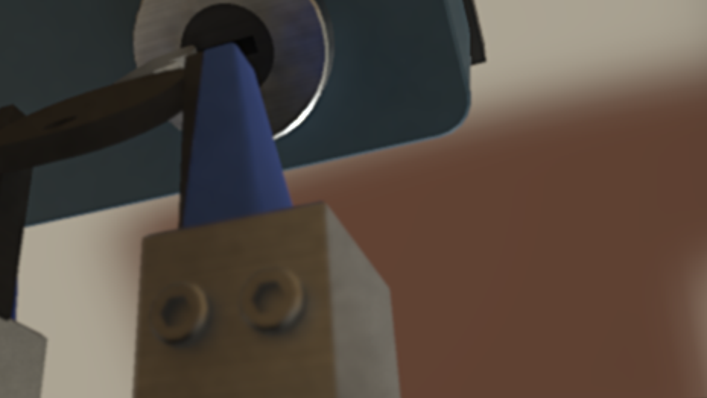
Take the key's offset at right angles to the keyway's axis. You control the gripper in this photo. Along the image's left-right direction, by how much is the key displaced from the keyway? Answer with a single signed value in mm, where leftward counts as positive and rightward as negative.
+5.7 mm
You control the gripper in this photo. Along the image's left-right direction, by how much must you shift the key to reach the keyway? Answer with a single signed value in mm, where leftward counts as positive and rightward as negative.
-5.7 mm
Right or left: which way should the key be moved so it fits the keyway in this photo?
right
